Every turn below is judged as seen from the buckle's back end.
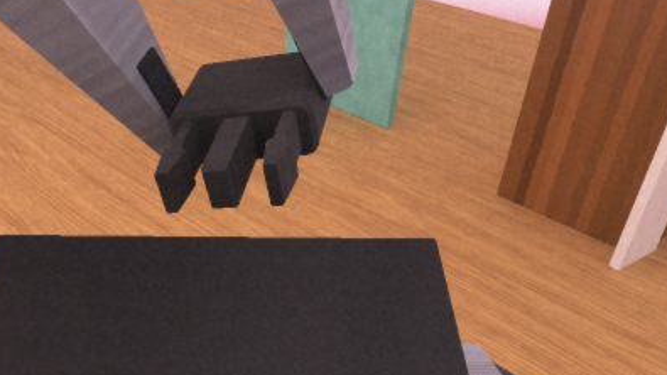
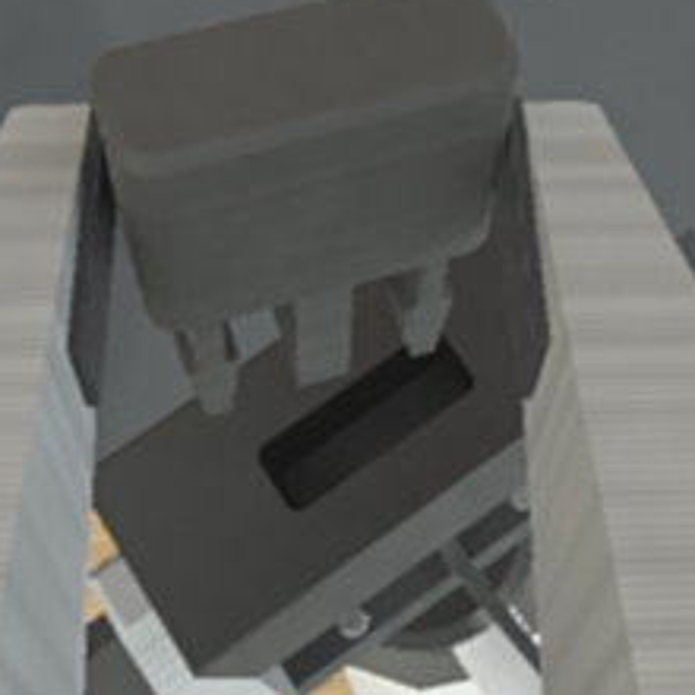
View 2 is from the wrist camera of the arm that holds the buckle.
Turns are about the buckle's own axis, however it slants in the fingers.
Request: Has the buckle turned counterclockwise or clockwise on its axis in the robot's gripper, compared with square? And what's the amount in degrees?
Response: Counterclockwise, 17°

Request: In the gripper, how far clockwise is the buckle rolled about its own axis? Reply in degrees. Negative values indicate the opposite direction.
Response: -17

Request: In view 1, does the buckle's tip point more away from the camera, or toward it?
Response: Toward
